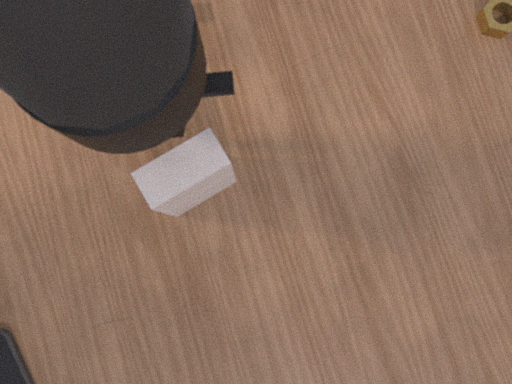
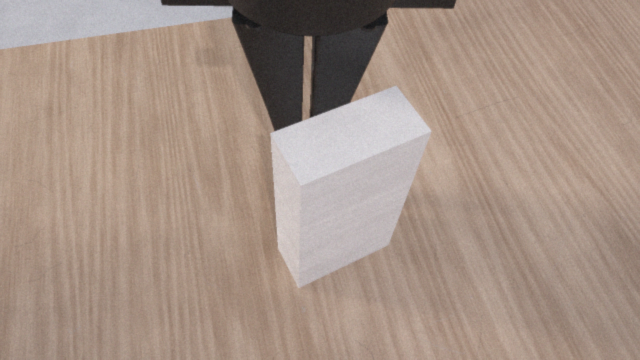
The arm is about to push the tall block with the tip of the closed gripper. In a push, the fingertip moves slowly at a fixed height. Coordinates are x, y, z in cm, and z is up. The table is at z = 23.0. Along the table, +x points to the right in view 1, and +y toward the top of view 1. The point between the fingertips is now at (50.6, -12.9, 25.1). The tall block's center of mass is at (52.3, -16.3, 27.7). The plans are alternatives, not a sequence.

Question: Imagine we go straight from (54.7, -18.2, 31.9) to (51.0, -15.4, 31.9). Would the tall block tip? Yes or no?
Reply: Yes

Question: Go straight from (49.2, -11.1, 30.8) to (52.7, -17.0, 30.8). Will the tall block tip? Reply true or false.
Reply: true

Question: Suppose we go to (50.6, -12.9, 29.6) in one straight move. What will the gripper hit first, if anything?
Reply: Nothing

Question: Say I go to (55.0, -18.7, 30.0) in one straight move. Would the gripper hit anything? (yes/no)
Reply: yes

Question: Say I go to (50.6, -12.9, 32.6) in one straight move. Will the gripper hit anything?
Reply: No.
